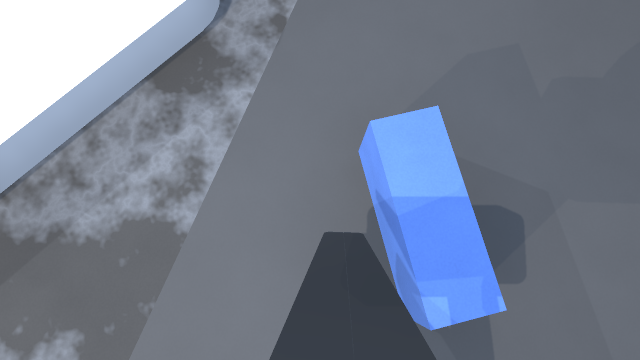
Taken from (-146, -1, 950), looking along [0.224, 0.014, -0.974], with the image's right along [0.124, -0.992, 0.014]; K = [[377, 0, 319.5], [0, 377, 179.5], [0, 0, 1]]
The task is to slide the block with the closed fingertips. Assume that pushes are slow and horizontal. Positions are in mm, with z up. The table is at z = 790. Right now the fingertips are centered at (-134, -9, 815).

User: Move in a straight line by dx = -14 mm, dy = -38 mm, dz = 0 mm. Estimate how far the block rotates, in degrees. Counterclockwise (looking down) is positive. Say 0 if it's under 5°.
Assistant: 23

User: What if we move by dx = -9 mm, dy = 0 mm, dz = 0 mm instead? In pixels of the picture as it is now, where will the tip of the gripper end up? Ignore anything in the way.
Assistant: (339, 263)
